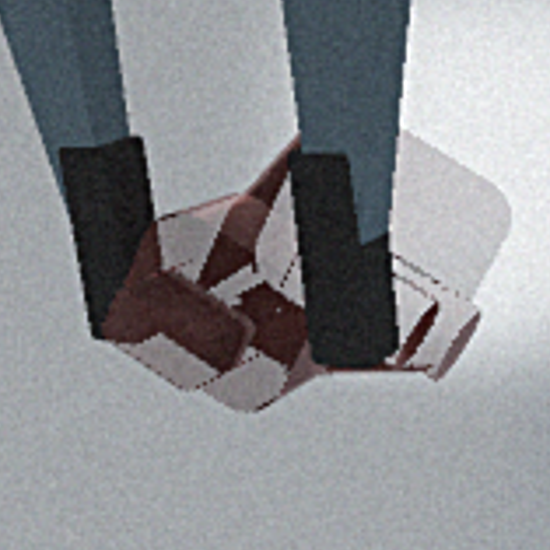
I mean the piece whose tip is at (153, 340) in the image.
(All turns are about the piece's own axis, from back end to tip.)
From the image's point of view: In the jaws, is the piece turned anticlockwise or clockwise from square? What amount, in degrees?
clockwise, 30°
